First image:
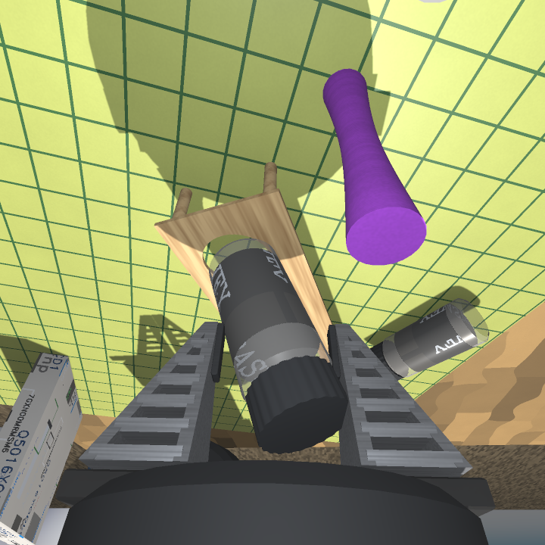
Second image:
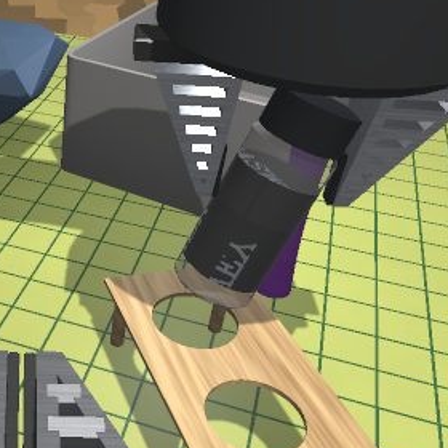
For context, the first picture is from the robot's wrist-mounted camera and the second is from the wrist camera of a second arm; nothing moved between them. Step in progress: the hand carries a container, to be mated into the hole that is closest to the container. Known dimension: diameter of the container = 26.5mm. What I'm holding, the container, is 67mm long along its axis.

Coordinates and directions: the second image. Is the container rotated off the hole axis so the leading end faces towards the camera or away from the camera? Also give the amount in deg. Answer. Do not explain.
11° towards

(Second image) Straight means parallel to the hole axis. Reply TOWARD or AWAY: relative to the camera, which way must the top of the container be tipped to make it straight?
TOWARD

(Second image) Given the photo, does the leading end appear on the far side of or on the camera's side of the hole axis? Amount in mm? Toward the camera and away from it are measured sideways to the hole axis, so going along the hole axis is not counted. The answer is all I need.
7.2 mm to the far side
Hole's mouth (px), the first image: (236, 260)
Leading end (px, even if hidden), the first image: (242, 264)
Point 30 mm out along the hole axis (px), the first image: (229, 320)
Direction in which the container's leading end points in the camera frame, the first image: [-0.29, -0.62, 0.73]
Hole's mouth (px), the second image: (194, 319)
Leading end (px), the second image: (208, 286)
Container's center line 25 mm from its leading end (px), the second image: (246, 223)
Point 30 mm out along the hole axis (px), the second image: (210, 244)
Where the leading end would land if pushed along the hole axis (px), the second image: (204, 307)
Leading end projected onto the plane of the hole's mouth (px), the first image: (244, 248)
